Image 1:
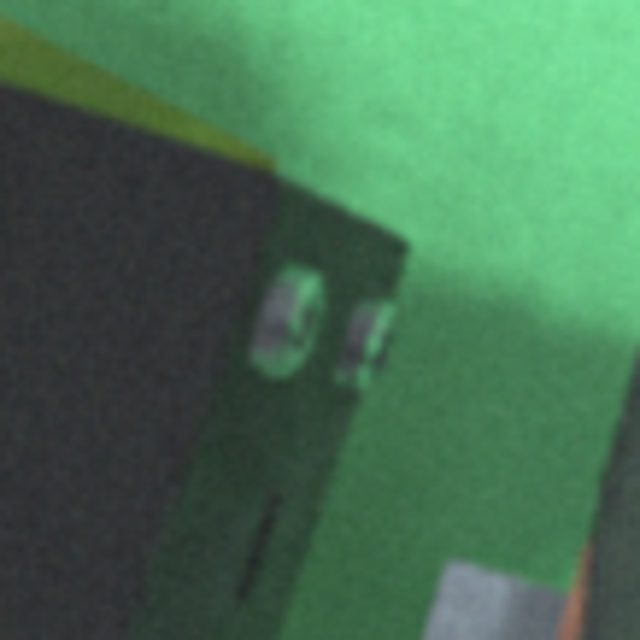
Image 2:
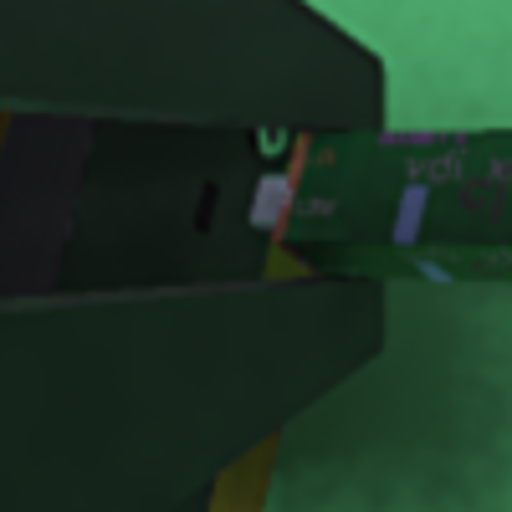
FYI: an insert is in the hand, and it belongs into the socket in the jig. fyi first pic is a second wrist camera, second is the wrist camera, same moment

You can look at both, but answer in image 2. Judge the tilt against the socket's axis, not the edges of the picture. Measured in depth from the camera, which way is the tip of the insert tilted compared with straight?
Toward the camera
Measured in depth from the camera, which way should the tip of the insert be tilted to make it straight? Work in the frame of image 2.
Away from the camera
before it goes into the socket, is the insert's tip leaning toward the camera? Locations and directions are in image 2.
yes
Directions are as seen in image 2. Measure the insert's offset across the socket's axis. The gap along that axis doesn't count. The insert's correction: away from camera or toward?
Away from the camera.
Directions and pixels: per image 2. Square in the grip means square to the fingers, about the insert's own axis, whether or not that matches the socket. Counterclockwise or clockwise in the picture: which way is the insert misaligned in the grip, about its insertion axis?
clockwise
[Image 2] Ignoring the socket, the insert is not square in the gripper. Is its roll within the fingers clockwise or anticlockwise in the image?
Clockwise
